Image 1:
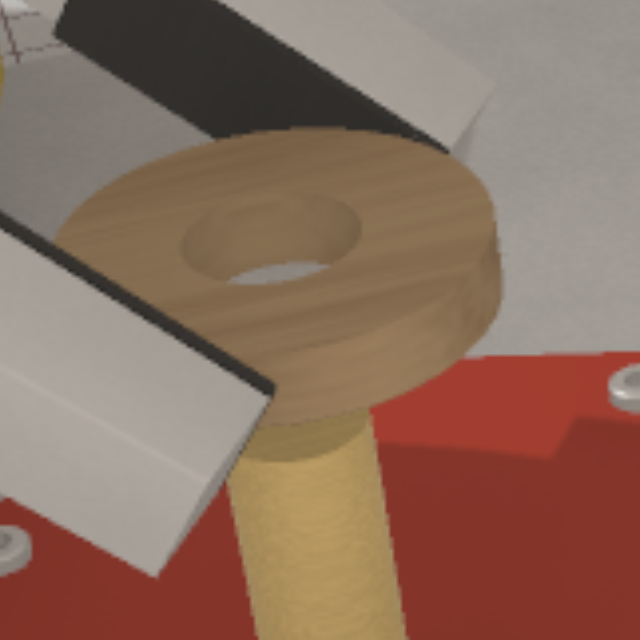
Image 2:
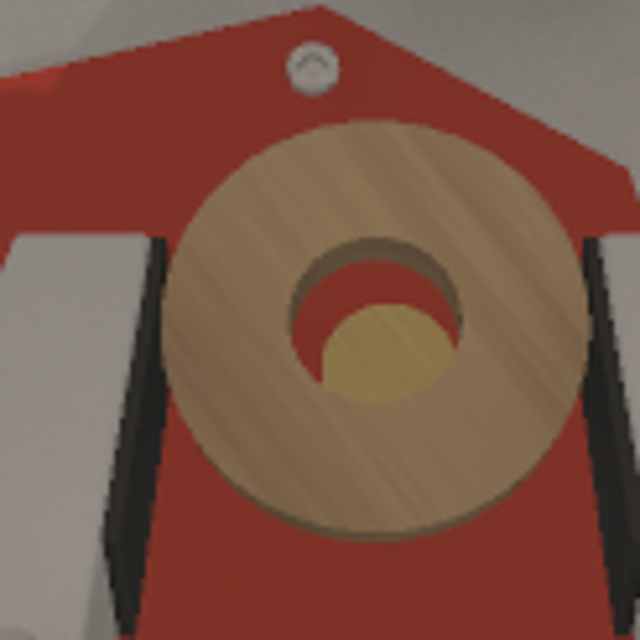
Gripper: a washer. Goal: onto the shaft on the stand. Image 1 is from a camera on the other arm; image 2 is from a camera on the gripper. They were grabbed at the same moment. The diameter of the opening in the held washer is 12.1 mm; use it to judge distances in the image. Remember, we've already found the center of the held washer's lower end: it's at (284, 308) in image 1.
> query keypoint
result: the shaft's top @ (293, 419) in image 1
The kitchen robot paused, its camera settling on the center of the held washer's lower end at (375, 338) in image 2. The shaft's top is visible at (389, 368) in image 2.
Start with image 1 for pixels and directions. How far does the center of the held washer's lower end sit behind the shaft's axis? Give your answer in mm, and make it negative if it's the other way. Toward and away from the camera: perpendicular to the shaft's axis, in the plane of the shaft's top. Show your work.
Image 1: bottom at (284, 308), shaft at (293, 419)
Image 2: bottom at (375, 338), shaft at (389, 368)
Let g be the gap along the axis, d the offset away from image 1's camera, and s the offset to the right in image 1
s ≈ 0.7 mm
In image 1 it looks 7.4 mm out along the axis: 0.84 g + 0.54 d = 7.4
In image 2 it looks -1.1 mm across the axis (right is positive): -0.86 d - 0.51 s = -1.1
Solving: g = 8.3 mm, d = 0.9 mm
=> 0.9
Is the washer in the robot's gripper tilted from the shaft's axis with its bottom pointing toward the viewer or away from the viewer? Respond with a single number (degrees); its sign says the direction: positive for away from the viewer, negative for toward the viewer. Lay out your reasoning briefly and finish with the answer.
If it were straight, the washer would be seen about 59° from end-on
It's seen about 59° from end-on
Its back end leans 59 - 59 = 0°
=> 0
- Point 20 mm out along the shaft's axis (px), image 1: (247, 163)
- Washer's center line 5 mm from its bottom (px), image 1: (272, 244)
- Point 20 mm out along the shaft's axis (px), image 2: (392, 296)
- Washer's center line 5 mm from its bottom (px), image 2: (375, 320)
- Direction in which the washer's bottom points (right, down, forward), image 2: [0.00, 0.29, 0.96]
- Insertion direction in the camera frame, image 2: [0.00, 0.29, 0.96]
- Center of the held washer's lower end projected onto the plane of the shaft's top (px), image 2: (375, 365)
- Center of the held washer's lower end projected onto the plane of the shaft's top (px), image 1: (302, 411)
